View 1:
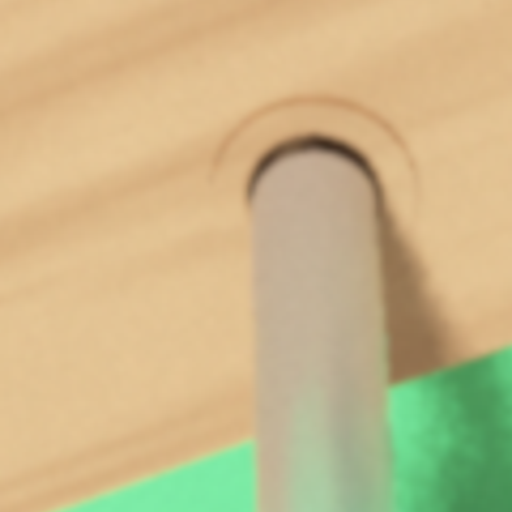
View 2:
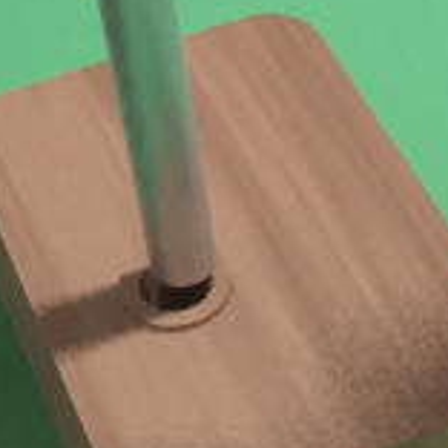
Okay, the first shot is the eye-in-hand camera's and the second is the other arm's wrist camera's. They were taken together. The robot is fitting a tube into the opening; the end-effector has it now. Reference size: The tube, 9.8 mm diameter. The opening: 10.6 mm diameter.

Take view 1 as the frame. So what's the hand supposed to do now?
Tilt the tube's back end 2 degrees to the near side, pivoting on its tip. Move the tube 1.7 mm to the far side. Then slide it straight in.
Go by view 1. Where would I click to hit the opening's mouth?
[313, 196]
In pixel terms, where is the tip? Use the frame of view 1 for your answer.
[313, 206]
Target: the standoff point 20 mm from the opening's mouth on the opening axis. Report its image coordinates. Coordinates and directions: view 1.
[315, 326]
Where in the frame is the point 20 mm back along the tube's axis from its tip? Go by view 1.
[319, 348]
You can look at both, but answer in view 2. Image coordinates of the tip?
[183, 260]
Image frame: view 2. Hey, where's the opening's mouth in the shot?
[175, 282]
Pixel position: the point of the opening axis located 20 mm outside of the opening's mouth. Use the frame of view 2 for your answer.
[163, 187]
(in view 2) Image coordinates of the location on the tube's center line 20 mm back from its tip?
[166, 165]
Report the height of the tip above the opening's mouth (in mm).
4.6
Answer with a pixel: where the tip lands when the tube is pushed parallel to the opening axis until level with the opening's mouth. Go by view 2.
[186, 281]
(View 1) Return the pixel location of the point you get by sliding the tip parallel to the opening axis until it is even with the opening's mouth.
[313, 178]
